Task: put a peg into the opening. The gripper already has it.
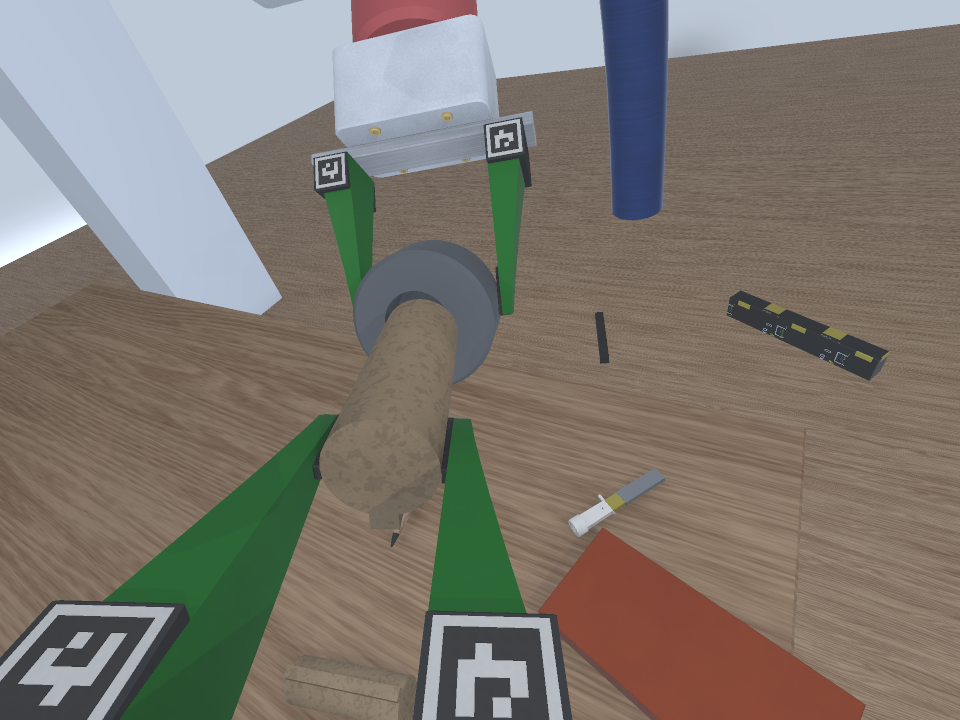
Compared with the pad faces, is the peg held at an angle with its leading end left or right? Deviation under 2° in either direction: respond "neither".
neither

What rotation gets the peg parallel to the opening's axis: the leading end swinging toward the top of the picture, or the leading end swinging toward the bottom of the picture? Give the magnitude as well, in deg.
4° down

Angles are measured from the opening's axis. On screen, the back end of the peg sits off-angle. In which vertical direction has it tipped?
Down

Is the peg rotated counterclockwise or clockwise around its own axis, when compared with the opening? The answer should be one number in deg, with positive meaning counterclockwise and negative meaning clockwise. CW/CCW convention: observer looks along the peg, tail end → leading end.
-11

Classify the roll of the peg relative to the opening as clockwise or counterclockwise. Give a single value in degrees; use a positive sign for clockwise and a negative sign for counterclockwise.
11

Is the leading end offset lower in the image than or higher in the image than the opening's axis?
Higher
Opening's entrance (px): x=417, y=323
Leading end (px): x=421, y=333
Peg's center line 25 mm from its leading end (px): x=412, y=363
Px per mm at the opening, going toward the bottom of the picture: 2.3
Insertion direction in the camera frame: [0.14, -0.38, 0.91]
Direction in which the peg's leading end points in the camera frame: [0.01, -0.44, 0.90]
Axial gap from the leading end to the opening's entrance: 20 mm
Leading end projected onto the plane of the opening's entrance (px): x=434, y=317
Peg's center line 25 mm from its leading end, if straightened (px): x=402, y=358
